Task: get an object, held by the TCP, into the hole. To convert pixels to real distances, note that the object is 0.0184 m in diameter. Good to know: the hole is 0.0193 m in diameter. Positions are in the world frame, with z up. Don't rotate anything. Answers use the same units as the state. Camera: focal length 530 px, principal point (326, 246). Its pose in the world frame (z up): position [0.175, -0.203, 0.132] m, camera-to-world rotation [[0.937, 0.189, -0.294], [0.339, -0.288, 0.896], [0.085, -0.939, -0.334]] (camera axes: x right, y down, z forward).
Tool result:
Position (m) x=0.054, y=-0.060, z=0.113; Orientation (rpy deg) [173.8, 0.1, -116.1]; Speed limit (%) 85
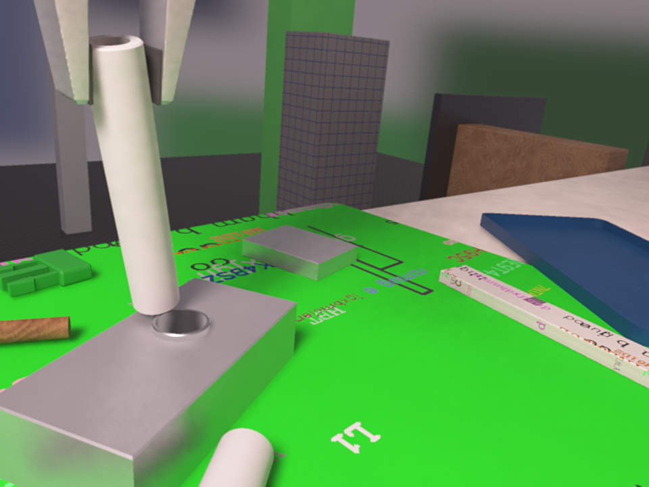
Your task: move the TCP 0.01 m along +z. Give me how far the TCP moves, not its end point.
x=0.000, y=0.000, z=0.010
